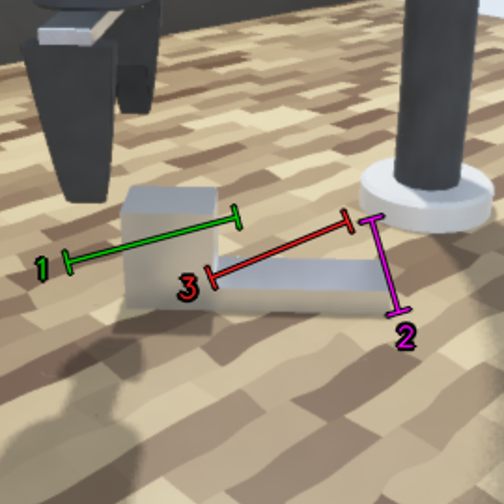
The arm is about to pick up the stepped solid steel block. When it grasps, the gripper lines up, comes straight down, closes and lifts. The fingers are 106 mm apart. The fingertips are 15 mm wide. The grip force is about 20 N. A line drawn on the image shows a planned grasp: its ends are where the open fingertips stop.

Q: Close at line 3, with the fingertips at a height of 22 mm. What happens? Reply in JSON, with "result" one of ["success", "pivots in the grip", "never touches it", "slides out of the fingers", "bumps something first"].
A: {"result": "bumps something first"}
